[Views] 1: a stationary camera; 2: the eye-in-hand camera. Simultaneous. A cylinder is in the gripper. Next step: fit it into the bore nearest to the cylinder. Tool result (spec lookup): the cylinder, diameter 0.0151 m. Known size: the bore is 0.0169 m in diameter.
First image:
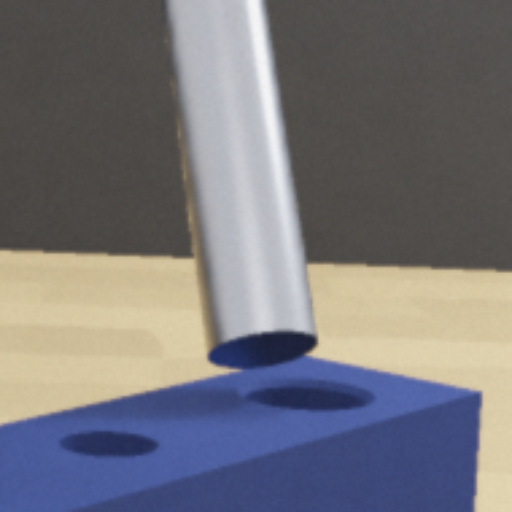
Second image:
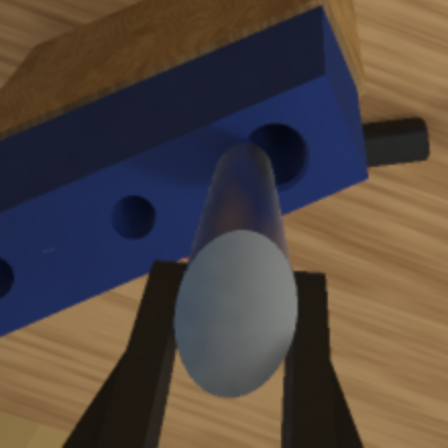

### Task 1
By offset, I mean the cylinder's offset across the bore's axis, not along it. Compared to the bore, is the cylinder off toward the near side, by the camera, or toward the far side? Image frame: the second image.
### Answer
Toward the far side, 1 mm.
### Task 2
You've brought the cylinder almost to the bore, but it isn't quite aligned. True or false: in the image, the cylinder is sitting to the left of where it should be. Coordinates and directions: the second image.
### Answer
True
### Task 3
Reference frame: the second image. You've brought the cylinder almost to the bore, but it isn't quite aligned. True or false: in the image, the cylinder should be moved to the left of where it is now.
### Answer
False
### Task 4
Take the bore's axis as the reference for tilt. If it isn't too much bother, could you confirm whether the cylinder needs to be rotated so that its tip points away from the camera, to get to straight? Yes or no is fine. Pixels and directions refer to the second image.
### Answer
No
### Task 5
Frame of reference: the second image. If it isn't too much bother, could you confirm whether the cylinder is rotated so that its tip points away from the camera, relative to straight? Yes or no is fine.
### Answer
Yes
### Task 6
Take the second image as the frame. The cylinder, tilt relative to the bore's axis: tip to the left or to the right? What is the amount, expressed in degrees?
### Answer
2 degrees left
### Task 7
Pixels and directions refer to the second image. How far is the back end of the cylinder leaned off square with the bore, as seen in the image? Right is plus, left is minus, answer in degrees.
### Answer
2°
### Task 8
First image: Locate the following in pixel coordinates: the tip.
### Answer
[262, 350]
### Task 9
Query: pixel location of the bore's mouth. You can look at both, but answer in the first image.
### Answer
[306, 393]
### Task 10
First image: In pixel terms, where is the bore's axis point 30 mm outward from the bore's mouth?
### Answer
[319, 173]
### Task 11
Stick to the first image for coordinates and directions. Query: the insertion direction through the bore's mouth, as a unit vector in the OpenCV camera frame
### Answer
[-0.06, 1.00, 0.02]
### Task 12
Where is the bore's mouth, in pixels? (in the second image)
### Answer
[274, 157]
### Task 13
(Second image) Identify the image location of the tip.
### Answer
[243, 179]
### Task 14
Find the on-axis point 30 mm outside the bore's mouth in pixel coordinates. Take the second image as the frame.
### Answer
[265, 267]
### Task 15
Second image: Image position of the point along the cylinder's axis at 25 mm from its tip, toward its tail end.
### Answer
[242, 200]
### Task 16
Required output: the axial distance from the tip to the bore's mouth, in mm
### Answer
6
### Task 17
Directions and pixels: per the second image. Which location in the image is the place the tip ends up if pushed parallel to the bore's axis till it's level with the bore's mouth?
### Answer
[245, 159]
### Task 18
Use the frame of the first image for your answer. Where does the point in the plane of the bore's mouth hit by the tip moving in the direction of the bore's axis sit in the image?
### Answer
[260, 398]
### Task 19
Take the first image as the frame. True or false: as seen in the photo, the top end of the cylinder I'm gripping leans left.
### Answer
True
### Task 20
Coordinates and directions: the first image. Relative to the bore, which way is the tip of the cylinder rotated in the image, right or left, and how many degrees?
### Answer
Right, 11 degrees
